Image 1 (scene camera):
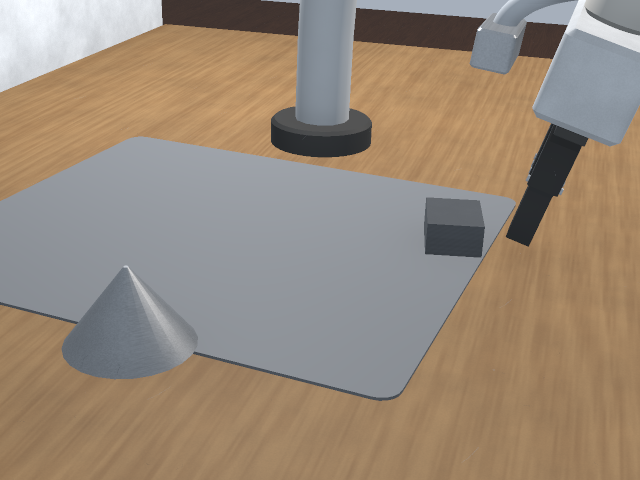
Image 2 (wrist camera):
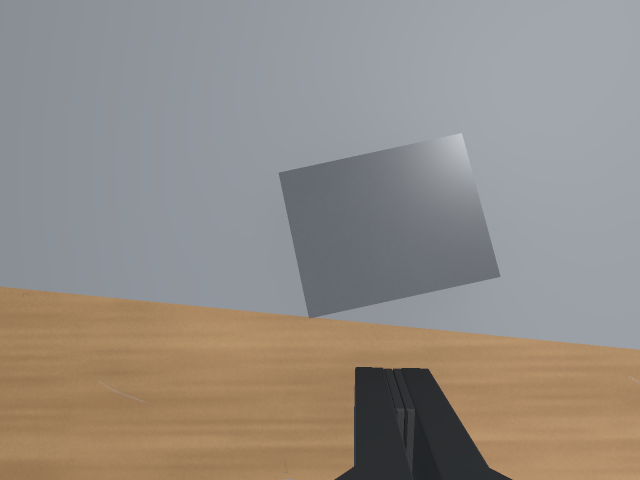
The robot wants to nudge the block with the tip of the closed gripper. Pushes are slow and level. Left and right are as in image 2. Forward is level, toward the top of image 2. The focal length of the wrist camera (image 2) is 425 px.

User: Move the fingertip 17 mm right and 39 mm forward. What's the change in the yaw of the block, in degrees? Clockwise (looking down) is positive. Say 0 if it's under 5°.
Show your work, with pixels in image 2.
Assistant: The push goes from (391, 397) to (451, 247).
In image 2, it goes mostly up.
The center of mass is at (381, 230).
The push's line passes right of the center of mass.
Pushing up, right of the center of mass, turns it counterclockwise.
Answer: -32
